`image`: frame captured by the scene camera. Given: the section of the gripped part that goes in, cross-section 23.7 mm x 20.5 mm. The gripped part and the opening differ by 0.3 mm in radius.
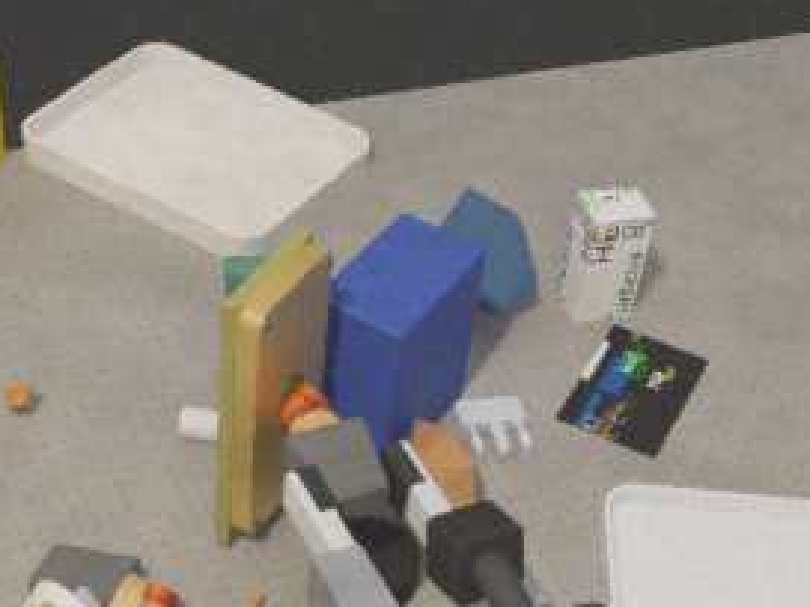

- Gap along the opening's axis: 5.7 mm
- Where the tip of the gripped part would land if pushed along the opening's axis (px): (288, 400)
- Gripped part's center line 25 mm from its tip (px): (326, 446)

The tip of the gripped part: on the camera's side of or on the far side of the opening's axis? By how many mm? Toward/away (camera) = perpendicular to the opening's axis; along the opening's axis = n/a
Can't tell exactly from this view: somewhere between 8.0 mm to the camera's side and 8.0 mm to the far side. I'd look again from closer, or from another side.
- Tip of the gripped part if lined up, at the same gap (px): (303, 403)

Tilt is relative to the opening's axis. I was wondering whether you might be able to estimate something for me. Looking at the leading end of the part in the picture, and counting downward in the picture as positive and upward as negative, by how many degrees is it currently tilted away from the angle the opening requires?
-26°

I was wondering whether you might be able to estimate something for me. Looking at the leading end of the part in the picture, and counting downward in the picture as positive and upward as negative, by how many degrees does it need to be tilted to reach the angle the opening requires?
+26°
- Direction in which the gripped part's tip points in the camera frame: [-0.46, -0.73, 0.50]

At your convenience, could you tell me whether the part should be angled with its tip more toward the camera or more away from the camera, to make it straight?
Toward

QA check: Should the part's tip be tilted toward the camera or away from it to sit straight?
The tip should be tilted 24° toward the camera.

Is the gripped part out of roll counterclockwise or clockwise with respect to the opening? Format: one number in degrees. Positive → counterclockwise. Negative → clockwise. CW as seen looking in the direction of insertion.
0
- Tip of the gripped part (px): (300, 405)

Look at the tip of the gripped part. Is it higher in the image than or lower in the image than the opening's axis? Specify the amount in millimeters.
1.3 mm lower
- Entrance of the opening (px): (291, 398)
